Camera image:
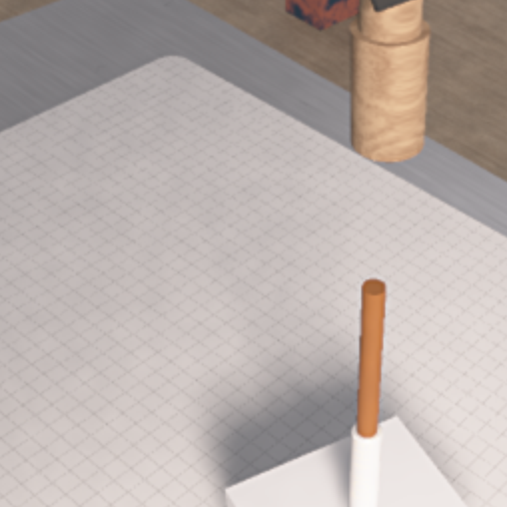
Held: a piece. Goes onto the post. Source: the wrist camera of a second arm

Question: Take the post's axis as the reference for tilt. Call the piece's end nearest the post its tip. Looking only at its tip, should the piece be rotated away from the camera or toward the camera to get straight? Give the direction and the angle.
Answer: Away from the camera, 3°

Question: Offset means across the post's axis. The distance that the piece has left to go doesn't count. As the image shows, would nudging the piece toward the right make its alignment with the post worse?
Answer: Yes

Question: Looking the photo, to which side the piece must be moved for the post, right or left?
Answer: Left

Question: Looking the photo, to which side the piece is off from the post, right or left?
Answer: Right

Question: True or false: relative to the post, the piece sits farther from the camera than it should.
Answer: False

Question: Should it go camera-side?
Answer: No.
